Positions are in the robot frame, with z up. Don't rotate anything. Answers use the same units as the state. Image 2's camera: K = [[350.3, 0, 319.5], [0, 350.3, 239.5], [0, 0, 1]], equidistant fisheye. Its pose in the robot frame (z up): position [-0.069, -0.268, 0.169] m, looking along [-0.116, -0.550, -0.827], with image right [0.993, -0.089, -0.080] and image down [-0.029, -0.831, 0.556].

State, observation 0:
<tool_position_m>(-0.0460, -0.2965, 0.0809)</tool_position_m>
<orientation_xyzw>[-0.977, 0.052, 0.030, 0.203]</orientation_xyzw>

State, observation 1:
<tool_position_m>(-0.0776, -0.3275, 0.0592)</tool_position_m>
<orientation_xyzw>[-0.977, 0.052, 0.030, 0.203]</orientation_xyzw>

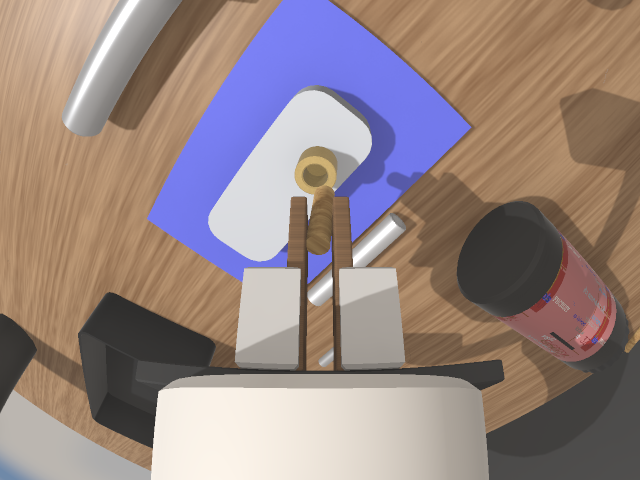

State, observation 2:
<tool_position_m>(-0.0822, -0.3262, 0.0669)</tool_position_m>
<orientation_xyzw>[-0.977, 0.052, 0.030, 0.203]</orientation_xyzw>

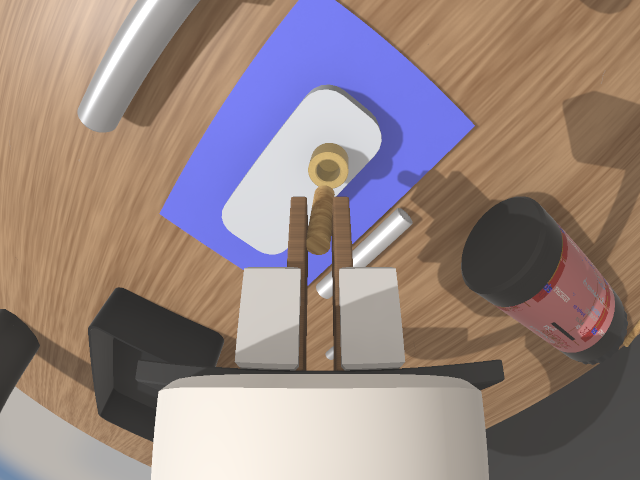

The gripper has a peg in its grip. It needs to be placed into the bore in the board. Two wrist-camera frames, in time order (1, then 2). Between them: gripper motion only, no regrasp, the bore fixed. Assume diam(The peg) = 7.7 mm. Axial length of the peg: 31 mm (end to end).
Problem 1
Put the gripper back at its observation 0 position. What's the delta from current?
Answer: (0.0362, 0.0297, 0.0140)
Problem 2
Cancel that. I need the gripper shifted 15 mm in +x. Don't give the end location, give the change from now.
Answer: (0.0150, 0.0000, 0.0000)
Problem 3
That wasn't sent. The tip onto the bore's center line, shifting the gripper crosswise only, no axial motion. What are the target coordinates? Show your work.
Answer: Now at (-0.0822, -0.3262, 0.0669)
Move by (0.0004, 0.0017, 0.0000)
x: -0.0822 + 0.0004 = -0.0818
y: -0.3262 + 0.0017 = -0.3245
z: 0.0669 + 0.0000 = 0.0669
=> (-0.0818, -0.3245, 0.0669)
